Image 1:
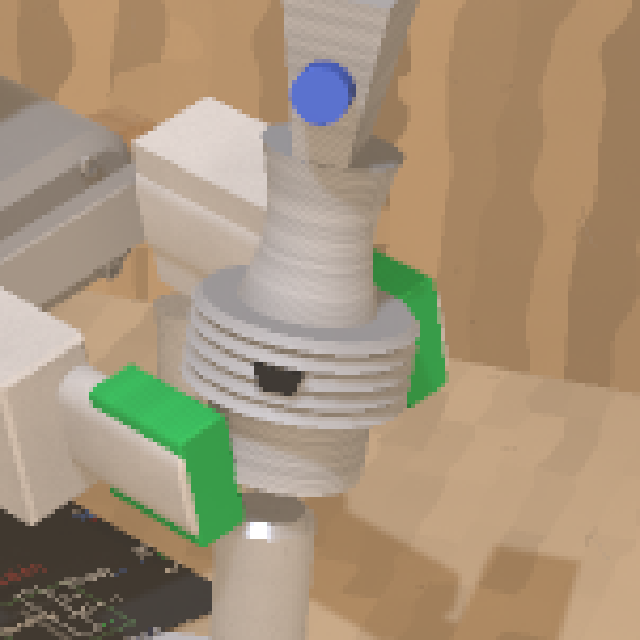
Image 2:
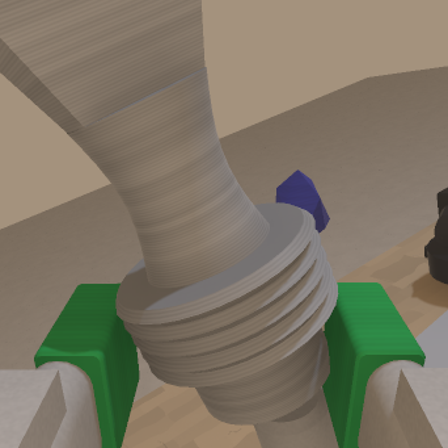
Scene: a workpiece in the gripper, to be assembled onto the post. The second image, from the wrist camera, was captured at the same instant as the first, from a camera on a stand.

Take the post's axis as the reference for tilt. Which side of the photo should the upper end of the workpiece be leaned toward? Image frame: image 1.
The left.
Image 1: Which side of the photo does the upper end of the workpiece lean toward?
The right.
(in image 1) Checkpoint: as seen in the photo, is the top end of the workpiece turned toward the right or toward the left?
right
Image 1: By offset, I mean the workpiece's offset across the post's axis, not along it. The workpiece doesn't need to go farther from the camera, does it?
No, it doesn't.
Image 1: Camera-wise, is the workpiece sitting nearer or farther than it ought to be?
farther
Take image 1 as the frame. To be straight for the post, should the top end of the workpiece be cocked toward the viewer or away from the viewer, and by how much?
Toward the viewer, 5°
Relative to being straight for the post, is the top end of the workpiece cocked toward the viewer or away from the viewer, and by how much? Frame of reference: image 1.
Away from the viewer, 5°
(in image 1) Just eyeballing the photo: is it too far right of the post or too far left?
It's too far right.
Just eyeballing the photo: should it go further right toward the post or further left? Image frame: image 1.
It should go further left.
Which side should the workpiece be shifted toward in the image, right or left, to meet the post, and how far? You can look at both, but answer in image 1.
Left, 2.0 mm
